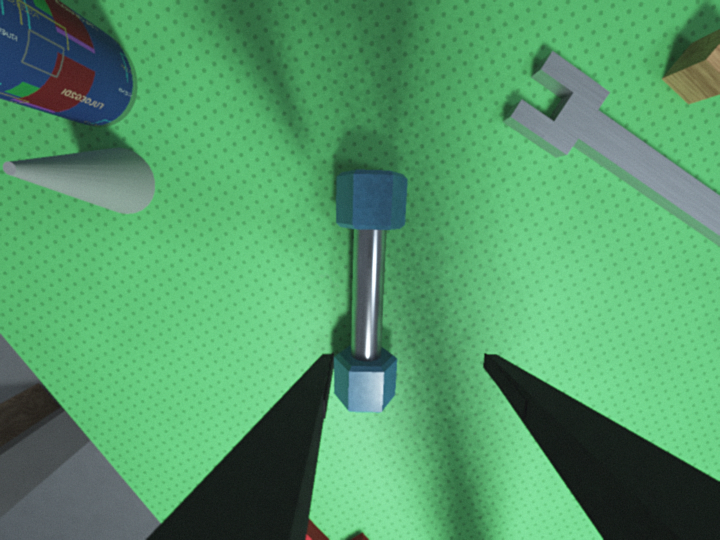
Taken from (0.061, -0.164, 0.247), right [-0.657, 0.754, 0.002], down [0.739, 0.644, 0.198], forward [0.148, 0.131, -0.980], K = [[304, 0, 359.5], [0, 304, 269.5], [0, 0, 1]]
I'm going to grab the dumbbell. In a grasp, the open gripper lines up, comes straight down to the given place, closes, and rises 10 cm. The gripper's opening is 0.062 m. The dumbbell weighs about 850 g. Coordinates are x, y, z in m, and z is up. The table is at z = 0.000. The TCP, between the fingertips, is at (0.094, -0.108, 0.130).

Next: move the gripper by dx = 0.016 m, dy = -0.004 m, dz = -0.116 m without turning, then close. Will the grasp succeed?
Yes.

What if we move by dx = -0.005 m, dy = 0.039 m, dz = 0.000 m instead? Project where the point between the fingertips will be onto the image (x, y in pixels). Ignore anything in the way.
(483, 407)

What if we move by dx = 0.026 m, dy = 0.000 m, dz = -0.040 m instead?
(365, 357)

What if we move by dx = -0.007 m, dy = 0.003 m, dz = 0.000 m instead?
(425, 352)

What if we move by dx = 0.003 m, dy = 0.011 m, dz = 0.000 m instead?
(422, 380)

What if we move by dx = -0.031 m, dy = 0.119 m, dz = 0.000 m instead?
(648, 472)

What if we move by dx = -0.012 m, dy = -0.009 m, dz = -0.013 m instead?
(408, 314)

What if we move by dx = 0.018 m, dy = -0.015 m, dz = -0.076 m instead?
(354, 309)

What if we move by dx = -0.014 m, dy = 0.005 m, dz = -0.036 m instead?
(423, 314)
